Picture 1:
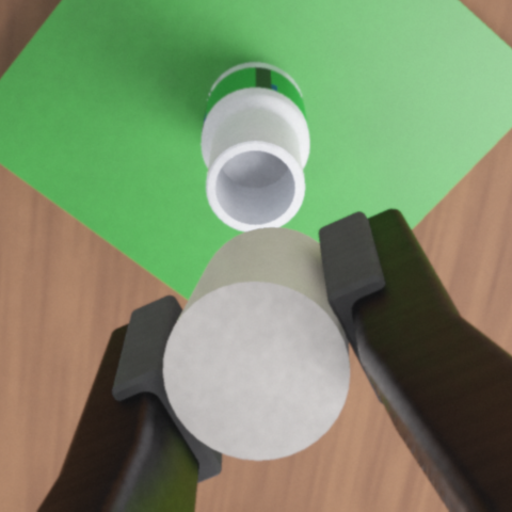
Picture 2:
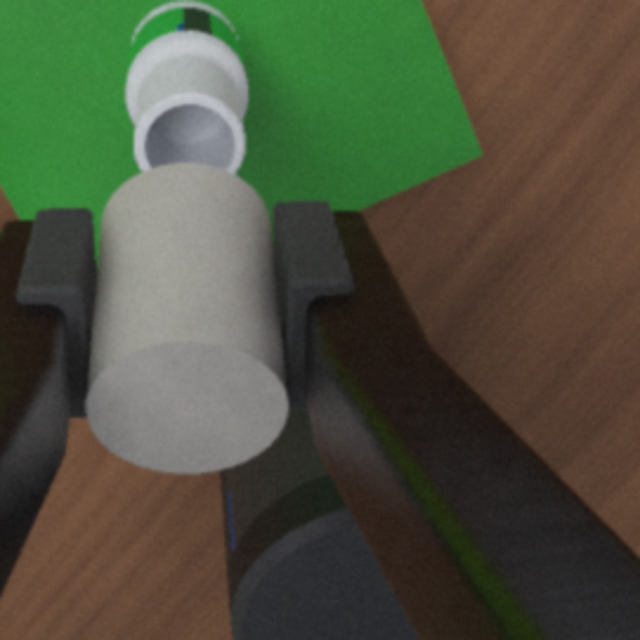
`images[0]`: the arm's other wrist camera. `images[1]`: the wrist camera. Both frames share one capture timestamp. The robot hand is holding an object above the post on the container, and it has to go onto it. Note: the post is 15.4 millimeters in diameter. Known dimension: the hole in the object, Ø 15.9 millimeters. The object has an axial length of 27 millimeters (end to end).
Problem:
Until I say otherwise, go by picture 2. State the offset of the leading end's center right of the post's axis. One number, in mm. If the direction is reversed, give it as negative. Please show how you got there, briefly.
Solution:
Leading end at (185, 229), post at (189, 146)
Gap along the axis ≈ 32.0 mm
Pushed straight on, it lands at (182, 124)
Its miss has a component of 6.8 px left
Scale that way ≈ 7.24 px/mm
Offset = 6.8 / 7.24 = 0.9 mm
Answer: -0.9
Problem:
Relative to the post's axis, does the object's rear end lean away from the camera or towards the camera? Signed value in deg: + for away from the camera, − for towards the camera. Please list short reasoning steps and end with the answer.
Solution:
Leading end at (185, 229)
20 mm back along its center line: (186, 359)
If it were straight, that would be at (188, 323)
The difference has a component of 38.4 px away from the camera
At about 8.7 px/mm, that's 38.4 / 8.7 = 4.4 mm
Its rear end leans asin(4.4 / 20) = 13° that way, so its leading end points towards the camera
Answer: 13
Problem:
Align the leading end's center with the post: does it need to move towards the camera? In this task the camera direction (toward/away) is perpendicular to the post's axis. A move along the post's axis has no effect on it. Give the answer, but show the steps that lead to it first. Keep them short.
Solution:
Picture 2: leading end at (185, 229), post at (189, 146)
Picture 1: leading end at (273, 298), post at (255, 188)
Let g be the gap along the axis, d the offset away from picture 2's camera, and s the offset to the right in picture 2
s ≈ -0.9 mm
In picture 2 it looks 9.2 mm out along the axis: 0.38 g + 0.92 d + 0.01 s = 9.2
In picture 1 it looks 14.0 mm out along the axis: 0.37 g - 0.83 d + 0.42 s = 14.0
Solving: g = 31.8 mm, d = -3.1 mm
Answer: no
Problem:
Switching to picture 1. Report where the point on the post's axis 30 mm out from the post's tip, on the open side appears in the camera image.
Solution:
(255, 273)
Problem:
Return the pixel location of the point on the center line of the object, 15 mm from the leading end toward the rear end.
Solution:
(264, 335)
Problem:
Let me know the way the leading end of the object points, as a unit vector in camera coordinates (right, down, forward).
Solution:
[0.05, -0.17, 0.98]
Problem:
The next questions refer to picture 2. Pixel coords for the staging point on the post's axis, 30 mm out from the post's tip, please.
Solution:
(194, 246)
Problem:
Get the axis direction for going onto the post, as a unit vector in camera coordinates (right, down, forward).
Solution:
[-0.03, -0.37, 0.93]
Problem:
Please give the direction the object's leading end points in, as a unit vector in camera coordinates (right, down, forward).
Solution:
[-0.02, -0.57, 0.82]
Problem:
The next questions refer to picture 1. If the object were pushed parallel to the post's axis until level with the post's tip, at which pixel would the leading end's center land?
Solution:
(270, 202)
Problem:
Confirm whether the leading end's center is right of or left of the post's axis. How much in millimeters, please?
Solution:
2.2 mm right
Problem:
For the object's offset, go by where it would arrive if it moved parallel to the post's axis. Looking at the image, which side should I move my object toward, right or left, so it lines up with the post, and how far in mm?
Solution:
Left, 2.2 mm
